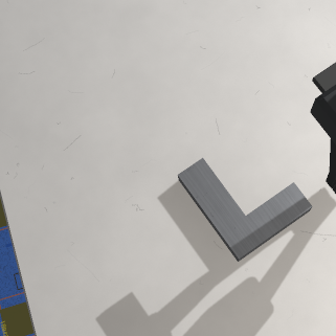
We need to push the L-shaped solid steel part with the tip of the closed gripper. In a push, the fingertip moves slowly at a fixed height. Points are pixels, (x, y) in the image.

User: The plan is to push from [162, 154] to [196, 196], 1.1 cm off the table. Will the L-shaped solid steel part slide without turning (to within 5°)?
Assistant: No
